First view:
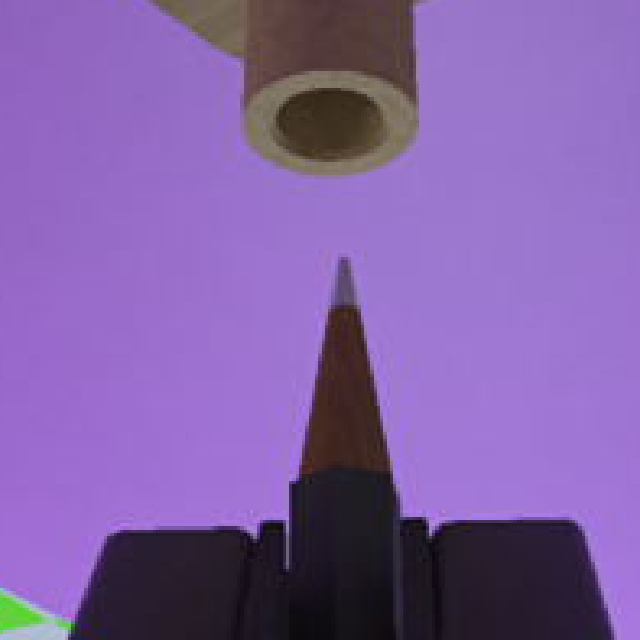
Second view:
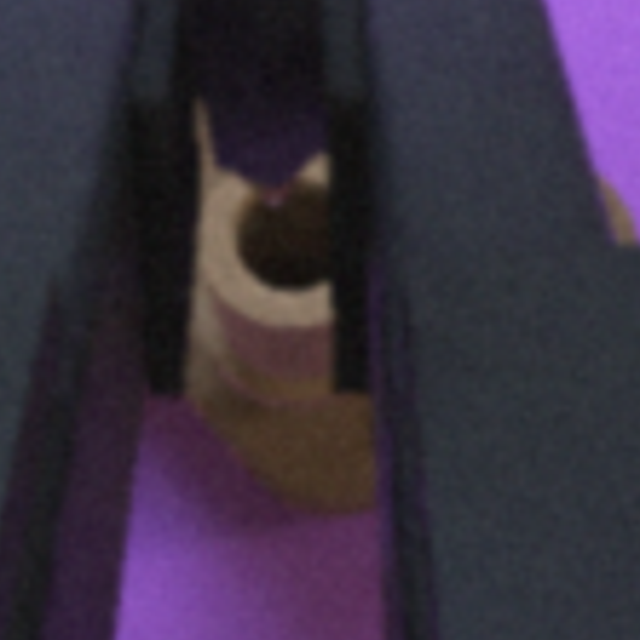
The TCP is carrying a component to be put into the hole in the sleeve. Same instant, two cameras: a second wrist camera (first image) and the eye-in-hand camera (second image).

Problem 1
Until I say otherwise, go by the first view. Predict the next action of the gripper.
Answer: Shift the component 1.2 mm left. Then guide it straight in.
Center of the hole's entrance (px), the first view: (330, 125)
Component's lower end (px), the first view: (343, 259)
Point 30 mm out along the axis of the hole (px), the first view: (330, 426)
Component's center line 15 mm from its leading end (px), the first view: (344, 419)
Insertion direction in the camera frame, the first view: [-0.02, -0.70, 0.71]
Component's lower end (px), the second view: (274, 200)
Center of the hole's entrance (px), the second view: (292, 237)
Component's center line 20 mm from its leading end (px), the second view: (266, 134)
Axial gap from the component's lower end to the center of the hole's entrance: 14.5 mm
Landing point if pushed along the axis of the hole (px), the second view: (279, 239)
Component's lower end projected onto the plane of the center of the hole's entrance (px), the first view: (342, 124)
